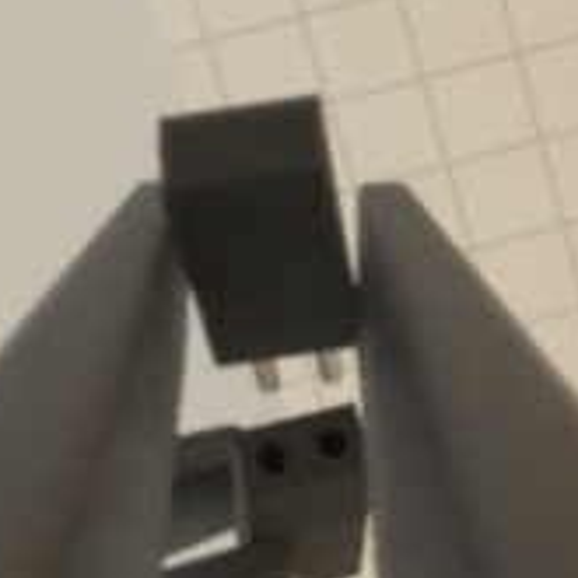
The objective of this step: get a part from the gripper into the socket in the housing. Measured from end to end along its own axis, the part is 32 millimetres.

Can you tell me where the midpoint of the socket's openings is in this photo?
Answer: x=302, y=449

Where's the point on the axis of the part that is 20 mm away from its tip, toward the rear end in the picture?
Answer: x=266, y=240

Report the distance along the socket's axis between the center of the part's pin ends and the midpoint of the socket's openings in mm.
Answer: 8.3 mm

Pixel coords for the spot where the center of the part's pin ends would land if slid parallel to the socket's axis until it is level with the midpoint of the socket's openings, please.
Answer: x=298, y=423

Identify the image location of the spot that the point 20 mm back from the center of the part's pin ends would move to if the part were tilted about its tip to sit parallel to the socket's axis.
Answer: x=305, y=246

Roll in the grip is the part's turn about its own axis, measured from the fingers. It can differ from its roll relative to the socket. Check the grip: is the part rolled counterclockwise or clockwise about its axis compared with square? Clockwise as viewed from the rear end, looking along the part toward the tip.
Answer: counterclockwise

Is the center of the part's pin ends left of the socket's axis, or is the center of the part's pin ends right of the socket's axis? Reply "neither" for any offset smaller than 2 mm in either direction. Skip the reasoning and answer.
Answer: neither

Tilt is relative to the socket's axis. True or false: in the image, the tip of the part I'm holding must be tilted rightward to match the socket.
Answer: False

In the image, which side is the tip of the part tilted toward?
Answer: Right

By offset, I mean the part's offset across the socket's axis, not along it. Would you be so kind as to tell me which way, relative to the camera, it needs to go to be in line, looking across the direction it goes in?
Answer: Toward the camera

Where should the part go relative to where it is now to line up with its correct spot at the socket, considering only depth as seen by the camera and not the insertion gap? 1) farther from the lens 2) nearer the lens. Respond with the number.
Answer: 2

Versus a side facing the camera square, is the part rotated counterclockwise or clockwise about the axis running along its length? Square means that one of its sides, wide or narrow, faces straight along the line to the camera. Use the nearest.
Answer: clockwise

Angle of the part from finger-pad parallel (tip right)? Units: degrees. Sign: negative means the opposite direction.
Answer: 8

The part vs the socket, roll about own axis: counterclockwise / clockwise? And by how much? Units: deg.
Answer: clockwise, 9°

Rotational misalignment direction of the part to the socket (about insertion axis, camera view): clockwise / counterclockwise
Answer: clockwise

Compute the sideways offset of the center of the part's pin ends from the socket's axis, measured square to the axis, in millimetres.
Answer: 2.1 mm
